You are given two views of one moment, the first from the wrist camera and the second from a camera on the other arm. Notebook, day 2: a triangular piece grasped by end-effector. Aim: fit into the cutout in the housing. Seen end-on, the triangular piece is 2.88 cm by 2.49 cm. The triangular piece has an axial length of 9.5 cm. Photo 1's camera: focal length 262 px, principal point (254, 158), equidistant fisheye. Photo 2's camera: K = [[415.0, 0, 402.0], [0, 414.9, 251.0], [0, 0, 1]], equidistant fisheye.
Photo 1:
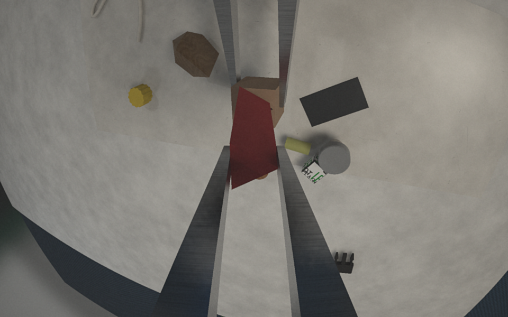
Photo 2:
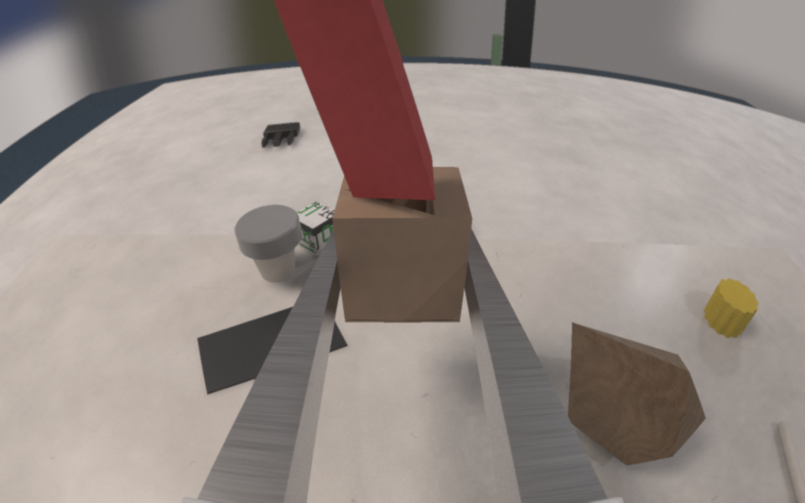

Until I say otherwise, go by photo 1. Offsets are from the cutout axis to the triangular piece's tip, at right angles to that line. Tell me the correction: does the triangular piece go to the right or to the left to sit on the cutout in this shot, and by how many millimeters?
To the right, 1.2 millimeters
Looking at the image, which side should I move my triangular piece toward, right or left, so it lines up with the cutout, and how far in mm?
Right, 1.2 mm
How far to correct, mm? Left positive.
-1.2 mm
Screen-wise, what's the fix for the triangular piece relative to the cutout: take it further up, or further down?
Take it further down on the screen.
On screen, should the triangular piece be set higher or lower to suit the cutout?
lower
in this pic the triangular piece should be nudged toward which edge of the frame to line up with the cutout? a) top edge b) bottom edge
b
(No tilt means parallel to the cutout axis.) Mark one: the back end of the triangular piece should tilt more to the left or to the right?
left
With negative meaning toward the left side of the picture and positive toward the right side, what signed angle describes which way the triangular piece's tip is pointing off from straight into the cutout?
-17°
